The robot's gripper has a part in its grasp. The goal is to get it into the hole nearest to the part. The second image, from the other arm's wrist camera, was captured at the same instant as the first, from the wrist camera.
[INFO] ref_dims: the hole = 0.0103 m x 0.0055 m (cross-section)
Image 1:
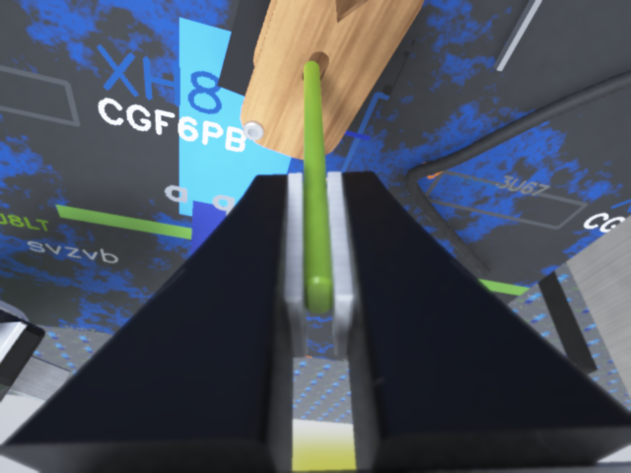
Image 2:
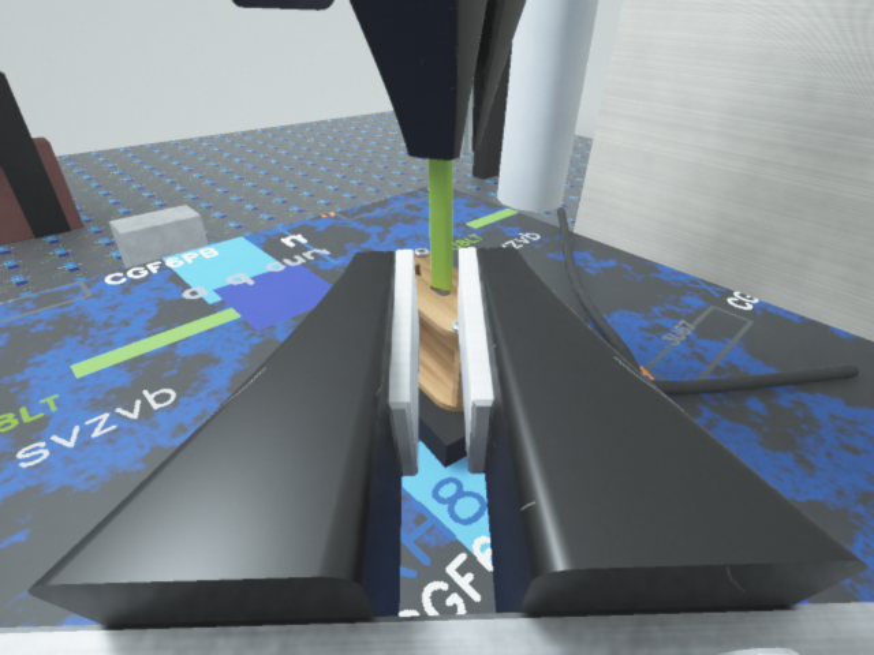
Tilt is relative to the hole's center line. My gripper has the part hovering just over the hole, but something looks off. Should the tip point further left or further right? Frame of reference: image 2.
Further left.
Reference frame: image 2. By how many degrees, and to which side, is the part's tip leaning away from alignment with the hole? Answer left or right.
3.0 degrees, right
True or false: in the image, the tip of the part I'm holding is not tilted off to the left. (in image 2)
True
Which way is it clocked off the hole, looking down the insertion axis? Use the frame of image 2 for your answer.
Counterclockwise
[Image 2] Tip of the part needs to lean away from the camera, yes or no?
Yes
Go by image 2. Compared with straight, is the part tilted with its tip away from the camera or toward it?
It's tilted with its tip toward the camera.
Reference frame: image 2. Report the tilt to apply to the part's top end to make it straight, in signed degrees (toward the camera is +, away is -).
+4.0°
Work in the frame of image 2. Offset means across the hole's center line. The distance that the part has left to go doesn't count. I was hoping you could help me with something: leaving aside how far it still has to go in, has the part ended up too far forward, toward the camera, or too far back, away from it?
forward
